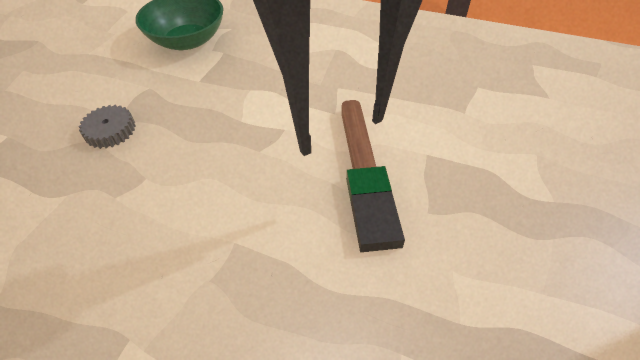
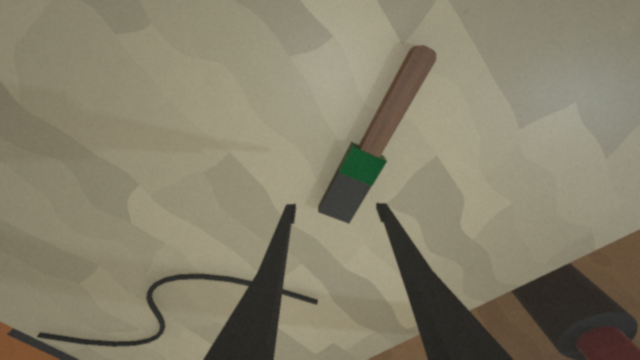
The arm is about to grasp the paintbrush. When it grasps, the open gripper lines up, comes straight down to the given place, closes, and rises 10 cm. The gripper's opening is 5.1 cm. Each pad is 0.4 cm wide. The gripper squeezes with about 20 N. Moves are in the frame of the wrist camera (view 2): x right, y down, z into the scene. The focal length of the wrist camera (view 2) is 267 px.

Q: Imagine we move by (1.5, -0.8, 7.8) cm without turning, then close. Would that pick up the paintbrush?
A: Yes

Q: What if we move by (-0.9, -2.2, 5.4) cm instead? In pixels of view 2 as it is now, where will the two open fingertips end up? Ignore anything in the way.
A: (291, 173) and (351, 173)

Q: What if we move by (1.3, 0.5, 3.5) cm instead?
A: (316, 207) and (383, 207)
